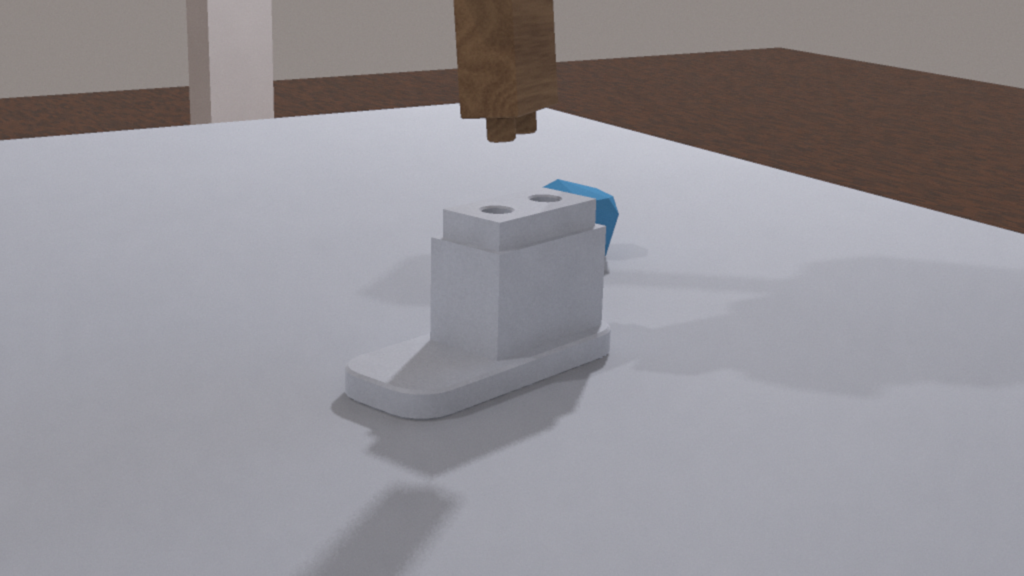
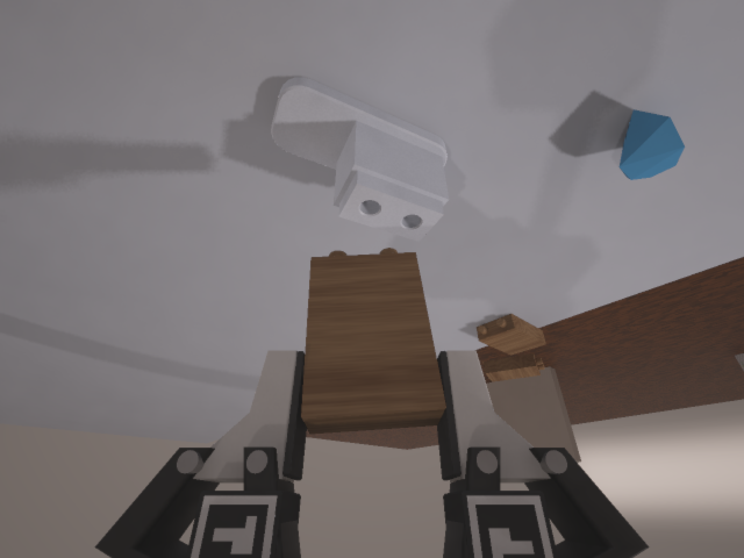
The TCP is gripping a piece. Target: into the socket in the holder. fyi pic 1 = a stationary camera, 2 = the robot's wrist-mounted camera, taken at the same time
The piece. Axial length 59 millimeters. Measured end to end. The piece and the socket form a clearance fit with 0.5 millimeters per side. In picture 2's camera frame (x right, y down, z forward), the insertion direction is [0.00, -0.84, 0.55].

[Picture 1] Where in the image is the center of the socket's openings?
(521, 203)

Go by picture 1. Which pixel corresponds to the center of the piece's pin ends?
(512, 137)

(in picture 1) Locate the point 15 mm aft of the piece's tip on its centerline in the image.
(509, 73)

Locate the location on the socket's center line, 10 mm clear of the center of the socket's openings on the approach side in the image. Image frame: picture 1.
(522, 164)

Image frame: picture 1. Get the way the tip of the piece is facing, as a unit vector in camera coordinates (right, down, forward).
[0.05, 0.98, 0.20]

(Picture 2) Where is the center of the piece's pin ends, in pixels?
(363, 254)

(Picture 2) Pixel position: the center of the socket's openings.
(391, 215)

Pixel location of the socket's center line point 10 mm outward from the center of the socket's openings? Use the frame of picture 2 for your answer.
(391, 235)

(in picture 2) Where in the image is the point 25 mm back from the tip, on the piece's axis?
(367, 312)

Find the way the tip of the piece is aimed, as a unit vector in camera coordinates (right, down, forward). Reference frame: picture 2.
[-0.06, -0.78, 0.63]

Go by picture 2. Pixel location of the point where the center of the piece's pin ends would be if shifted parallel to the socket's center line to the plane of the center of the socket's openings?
(363, 216)

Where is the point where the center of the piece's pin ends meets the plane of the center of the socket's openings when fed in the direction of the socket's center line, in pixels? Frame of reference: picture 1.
(510, 213)

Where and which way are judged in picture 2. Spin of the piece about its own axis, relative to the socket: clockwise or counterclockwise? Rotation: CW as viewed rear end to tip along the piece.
counterclockwise

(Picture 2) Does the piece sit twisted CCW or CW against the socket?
It sits twisted 25° CCW.

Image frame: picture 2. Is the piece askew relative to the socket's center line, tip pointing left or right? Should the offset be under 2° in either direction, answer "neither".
left

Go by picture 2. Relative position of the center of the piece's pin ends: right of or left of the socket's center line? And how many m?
0.0106 m left

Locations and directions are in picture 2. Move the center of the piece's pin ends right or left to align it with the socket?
right

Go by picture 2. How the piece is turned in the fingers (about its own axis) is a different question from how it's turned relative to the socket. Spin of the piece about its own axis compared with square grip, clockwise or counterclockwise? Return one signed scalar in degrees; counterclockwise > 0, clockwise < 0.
0

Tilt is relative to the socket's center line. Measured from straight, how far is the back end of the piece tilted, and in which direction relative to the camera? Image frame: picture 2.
6°, toward the camera

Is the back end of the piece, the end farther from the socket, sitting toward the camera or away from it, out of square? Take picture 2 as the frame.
Toward the camera

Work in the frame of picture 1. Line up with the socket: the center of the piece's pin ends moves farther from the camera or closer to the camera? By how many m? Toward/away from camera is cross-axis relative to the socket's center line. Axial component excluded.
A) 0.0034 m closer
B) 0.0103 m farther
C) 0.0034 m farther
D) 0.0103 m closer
B
